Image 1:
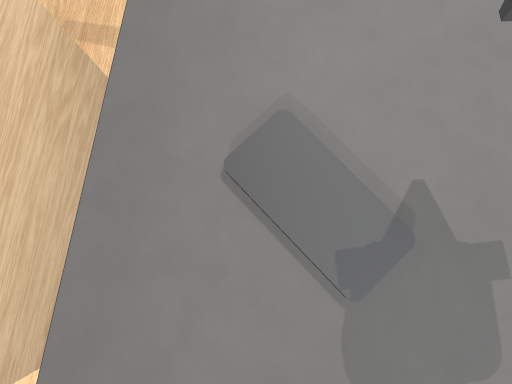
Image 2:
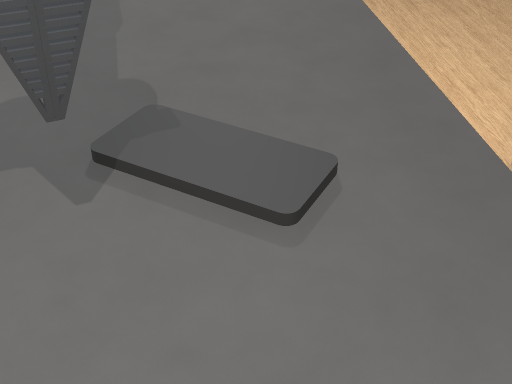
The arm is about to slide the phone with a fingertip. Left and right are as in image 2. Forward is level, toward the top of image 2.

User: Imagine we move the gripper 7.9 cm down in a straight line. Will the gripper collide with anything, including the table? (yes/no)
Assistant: no
